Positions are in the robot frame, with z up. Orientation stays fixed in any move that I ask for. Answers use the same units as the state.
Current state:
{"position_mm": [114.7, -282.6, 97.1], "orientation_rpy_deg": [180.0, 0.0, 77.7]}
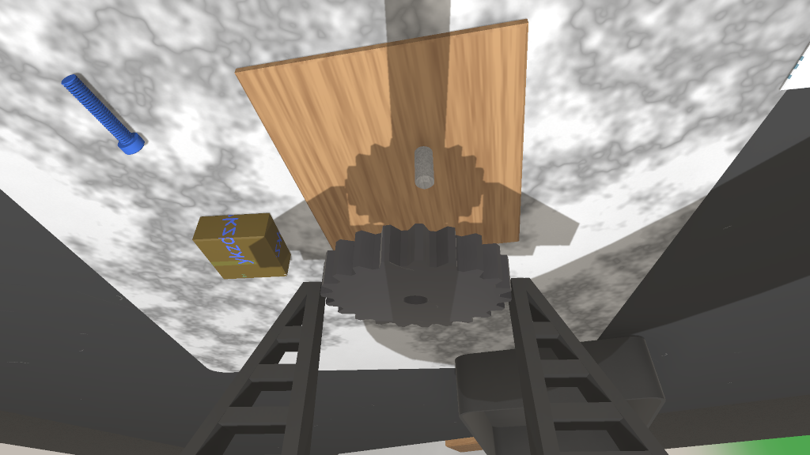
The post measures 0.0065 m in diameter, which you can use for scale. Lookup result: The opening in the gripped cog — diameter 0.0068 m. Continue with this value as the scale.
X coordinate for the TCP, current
114.7

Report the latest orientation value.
[180.0, 0.0, 77.7]

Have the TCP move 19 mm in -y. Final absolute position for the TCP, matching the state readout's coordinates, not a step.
[114.7, -301.6, 97.1]
